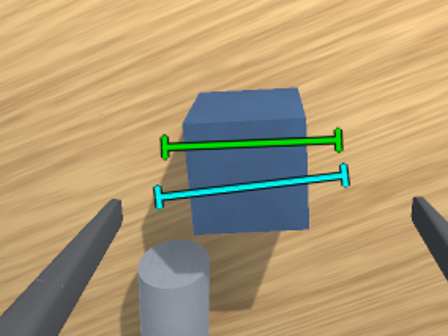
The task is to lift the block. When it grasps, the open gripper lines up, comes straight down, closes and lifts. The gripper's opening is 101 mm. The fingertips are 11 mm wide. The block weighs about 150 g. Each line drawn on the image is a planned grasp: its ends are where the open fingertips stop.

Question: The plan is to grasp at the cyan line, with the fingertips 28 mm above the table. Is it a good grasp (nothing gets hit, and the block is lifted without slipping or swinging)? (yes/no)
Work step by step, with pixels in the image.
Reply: Open fingertips: [158, 197] and [344, 175]
Way in: clear.
The fingers overlap it by 22 mm from their tips.
Width at the pads: 57 mm
Once gripped, the pads press on it about 5° from head-on.
Weight: about 150 g
Center of mass: [250, 155], 17 mm horizontally from the middle of where it's gripped
The pads can hold that.
Answer: yes
